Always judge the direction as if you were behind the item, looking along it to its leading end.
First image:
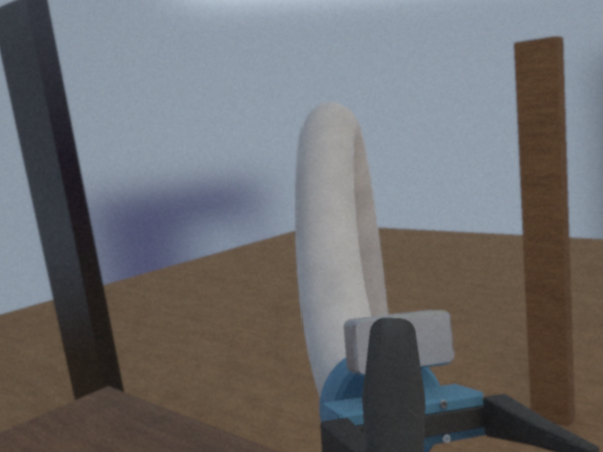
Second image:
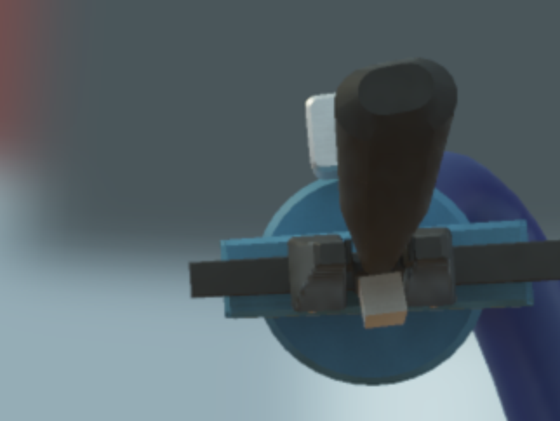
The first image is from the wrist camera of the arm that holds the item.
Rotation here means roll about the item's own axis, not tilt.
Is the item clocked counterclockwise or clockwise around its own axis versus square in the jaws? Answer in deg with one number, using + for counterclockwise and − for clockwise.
-5

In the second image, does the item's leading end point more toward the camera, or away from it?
Toward

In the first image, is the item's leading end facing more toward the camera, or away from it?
Away

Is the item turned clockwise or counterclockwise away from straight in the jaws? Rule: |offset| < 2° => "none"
Clockwise
